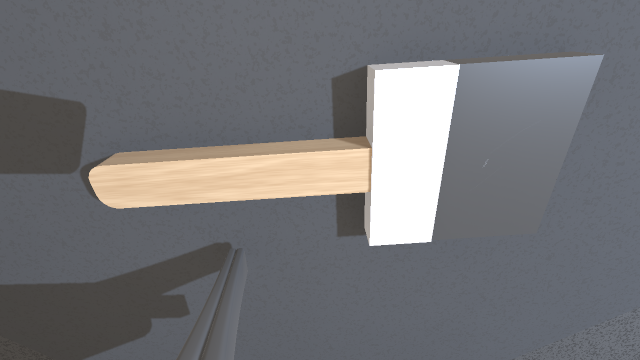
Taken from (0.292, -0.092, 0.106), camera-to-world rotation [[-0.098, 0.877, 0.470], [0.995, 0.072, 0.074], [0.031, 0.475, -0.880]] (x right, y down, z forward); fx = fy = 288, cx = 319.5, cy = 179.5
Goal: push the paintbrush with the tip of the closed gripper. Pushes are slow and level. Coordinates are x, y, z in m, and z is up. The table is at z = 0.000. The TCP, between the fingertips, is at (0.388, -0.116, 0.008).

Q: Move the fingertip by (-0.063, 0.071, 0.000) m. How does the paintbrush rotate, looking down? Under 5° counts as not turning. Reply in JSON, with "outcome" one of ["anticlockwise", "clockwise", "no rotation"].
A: {"outcome": "no rotation"}

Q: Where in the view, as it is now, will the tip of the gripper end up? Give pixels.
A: (429, 141)

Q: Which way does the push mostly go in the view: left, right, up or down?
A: right

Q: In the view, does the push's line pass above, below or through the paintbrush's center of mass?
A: Through it
